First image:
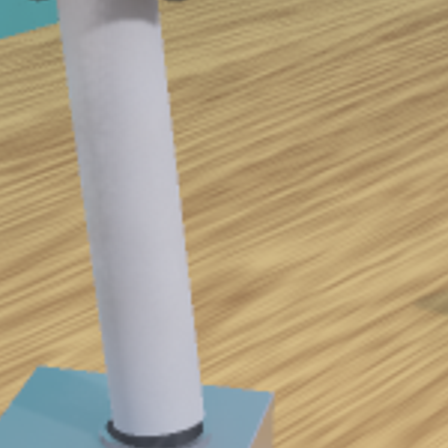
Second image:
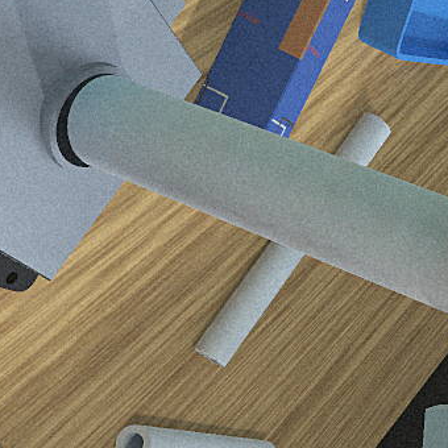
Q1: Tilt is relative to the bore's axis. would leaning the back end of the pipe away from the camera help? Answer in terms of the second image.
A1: yes
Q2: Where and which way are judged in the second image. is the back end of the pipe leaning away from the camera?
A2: no
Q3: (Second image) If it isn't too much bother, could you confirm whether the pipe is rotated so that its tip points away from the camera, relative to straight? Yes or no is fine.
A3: Yes
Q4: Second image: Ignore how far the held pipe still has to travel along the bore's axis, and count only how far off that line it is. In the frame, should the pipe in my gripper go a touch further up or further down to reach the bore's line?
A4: down
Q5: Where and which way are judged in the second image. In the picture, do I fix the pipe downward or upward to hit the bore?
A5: Fix it downward in the picture.
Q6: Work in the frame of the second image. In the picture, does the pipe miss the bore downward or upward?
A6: It misses upward in the picture.
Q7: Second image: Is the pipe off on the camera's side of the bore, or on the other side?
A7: the other side
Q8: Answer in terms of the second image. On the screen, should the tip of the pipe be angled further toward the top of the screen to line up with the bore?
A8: Yes
